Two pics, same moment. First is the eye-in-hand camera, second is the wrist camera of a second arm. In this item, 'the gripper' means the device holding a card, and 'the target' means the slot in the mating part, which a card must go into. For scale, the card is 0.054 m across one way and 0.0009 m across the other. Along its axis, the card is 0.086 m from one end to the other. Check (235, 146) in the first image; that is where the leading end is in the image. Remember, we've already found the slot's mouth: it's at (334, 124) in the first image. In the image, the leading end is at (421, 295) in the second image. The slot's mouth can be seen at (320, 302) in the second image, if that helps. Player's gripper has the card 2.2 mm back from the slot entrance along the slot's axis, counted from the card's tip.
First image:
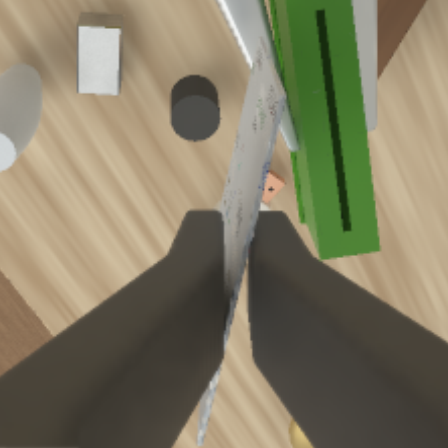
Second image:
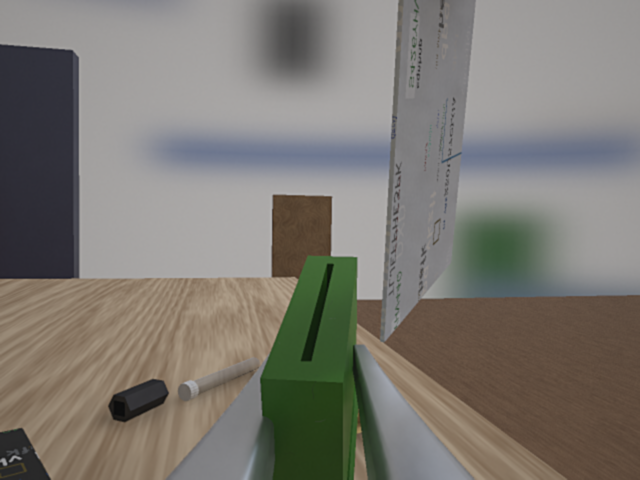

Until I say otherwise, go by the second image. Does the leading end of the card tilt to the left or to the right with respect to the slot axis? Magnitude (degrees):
1.5 deg left
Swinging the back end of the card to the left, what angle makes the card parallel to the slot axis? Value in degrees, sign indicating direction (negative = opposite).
1.5
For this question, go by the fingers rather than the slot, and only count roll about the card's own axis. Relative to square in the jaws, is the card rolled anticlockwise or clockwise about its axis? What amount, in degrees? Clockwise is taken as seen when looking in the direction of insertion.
11.4 deg clockwise
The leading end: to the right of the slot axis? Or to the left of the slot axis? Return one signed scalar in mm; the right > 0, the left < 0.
25
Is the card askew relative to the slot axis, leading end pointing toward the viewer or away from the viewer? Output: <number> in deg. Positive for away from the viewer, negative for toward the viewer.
-0.8
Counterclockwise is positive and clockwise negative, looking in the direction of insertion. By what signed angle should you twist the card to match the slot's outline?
+21.4°
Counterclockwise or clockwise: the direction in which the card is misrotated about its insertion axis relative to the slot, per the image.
clockwise
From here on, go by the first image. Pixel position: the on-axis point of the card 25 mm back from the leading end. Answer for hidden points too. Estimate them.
(236, 172)
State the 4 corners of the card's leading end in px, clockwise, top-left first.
(257, 42), (261, 42), (215, 244), (211, 243)
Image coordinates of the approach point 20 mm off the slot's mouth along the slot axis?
(347, 140)
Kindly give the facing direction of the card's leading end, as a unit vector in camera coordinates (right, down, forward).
[0.02, -0.28, 0.96]
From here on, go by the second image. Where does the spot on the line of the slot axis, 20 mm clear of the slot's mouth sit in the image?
(319, 224)
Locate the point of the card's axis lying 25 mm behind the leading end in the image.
(429, 194)
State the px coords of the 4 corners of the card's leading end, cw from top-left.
(446, 264), (449, 264), (386, 340), (382, 339)
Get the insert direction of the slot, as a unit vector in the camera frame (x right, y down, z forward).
[0.01, 0.95, 0.30]
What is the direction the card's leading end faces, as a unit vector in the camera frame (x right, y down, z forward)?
[-0.01, 0.96, 0.29]
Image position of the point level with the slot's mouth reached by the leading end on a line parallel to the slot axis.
(421, 303)
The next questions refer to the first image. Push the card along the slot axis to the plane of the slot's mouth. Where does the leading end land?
(235, 145)
